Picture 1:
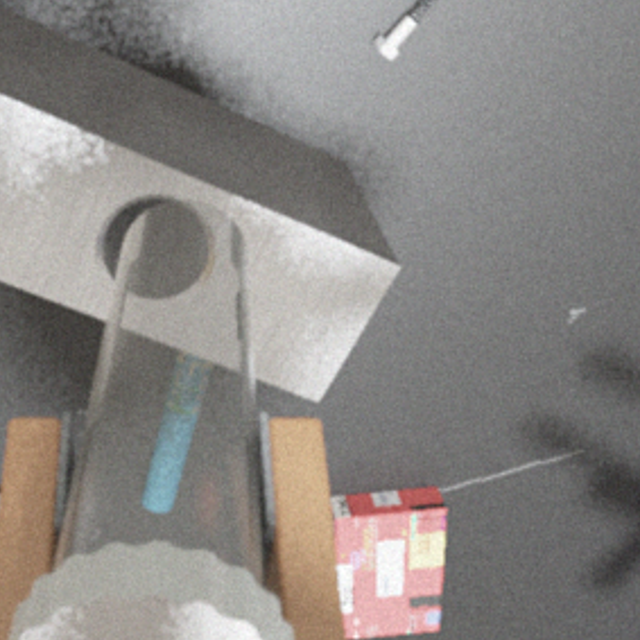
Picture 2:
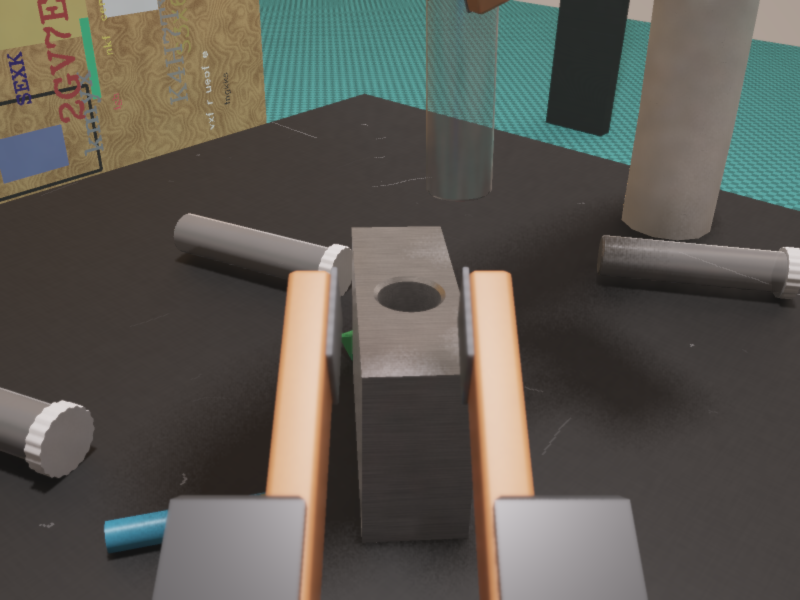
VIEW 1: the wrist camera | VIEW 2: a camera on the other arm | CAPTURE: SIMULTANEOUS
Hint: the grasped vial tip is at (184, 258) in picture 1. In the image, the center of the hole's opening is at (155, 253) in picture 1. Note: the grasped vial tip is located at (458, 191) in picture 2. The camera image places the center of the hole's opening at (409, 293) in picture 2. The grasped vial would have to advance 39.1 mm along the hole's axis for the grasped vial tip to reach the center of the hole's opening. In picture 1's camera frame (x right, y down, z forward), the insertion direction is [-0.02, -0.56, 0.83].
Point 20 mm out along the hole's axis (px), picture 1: (157, 292)
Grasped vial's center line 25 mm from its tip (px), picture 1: (179, 322)
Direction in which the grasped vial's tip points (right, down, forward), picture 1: [0.05, -0.56, 0.83]
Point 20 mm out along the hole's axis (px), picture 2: (411, 244)
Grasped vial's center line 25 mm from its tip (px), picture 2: (460, 119)
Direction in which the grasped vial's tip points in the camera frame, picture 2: [0.02, 0.89, 0.45]
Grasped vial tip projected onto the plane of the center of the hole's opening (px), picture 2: (452, 289)
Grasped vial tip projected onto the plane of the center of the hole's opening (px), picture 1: (177, 183)

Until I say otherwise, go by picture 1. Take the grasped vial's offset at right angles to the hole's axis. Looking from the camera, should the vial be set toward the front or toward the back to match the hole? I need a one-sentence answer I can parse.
It should be set toward the back.

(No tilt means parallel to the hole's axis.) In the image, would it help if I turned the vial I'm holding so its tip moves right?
No

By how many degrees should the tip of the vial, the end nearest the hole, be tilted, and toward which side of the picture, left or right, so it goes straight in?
4° to the left
